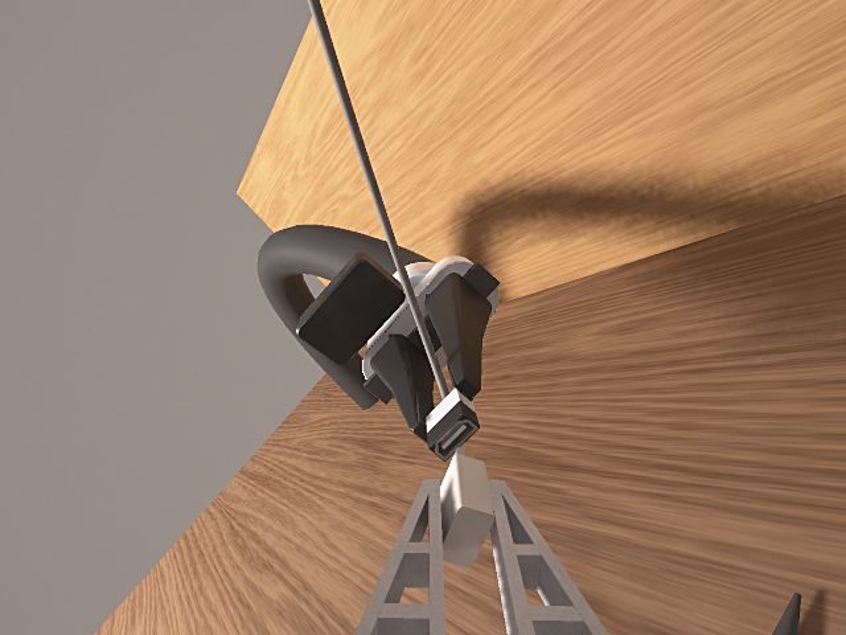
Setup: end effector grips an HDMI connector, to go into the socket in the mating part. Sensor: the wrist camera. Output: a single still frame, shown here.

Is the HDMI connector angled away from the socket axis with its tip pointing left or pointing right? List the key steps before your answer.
Tip at (457, 462)
30 mm back along its center line: (465, 536)
If it were straight, that would be at (469, 532)
The difference has a component of 4.7 px left
At about 4.01 px/mm, that's 4.7 / 4.01 = 1.2 mm
Its rear end leans asin(1.2 / 30) = 2° that way, so its tip points right
So: right

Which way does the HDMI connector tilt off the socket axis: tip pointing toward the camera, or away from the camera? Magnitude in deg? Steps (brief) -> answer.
If it were straight, the HDMI connector would be seen about 33° from end-on
It's seen about 36° from end-on
Its rear end leans 36 - 33 = 3° away from the camera, so its tip points toward the camera
So: toward, 3 degrees

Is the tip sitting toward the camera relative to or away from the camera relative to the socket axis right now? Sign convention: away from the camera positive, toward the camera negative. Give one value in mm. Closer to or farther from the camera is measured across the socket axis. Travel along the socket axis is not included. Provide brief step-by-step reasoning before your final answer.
Tip at (457, 462), socket at (454, 438)
Gap along the axis ≈ 11.1 mm
Pushed straight in, it lands at (454, 443)
Its miss has a component of 5.7 px away from the camera
Scale that way ≈ 2.63 px/mm
Offset = 5.7 / 2.63 = 2.2 mm
So: 2.2

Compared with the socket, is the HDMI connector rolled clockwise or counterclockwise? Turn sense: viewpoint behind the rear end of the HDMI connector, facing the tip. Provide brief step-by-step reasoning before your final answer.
Across its tip, its midline runs from (451, 460) to (464, 464)
Matched to the socket, that would run from (452, 458) to (463, 466)
So it's rolled about 23° counterclockwise
So: counterclockwise
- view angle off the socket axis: 31 degrees
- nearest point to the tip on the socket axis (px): (457, 456)
